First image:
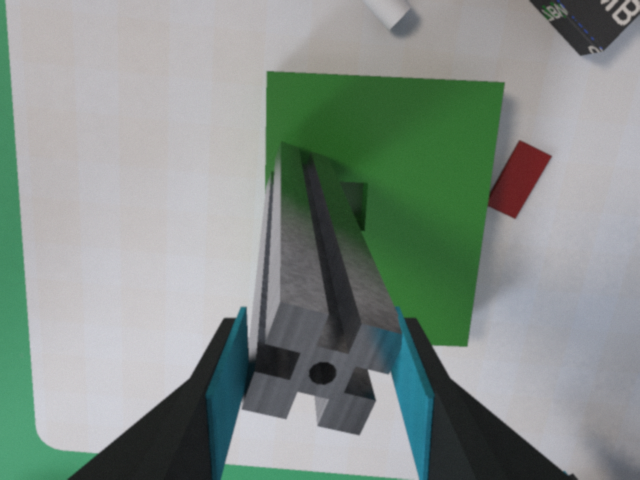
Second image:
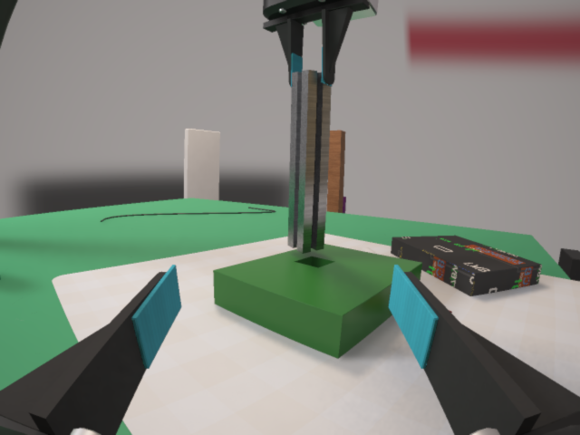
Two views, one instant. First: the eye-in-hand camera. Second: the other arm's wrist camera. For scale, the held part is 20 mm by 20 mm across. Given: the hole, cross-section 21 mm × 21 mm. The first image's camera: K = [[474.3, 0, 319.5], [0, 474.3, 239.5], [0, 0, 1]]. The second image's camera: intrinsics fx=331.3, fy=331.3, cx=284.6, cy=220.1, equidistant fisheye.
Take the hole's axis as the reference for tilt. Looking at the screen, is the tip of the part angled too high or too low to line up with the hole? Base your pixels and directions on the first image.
Too high
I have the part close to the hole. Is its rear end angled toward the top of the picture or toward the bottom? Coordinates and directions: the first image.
Bottom
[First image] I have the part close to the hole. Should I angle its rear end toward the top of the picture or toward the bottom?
Top
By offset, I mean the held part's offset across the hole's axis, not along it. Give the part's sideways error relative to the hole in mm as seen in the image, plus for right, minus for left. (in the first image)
-18.7 mm
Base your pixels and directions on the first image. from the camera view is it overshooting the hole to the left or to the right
to the left
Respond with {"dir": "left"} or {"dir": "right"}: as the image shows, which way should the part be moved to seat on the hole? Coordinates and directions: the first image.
{"dir": "right"}
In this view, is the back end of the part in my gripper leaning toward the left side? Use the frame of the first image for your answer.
No
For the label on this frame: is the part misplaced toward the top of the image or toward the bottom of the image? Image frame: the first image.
Top
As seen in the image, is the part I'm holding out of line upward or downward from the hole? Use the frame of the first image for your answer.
upward
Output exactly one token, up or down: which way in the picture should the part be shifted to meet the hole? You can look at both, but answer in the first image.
down
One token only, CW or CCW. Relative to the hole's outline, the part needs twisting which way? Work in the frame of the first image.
CCW
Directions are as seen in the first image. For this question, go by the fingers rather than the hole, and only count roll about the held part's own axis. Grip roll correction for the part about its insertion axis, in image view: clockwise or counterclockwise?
counterclockwise
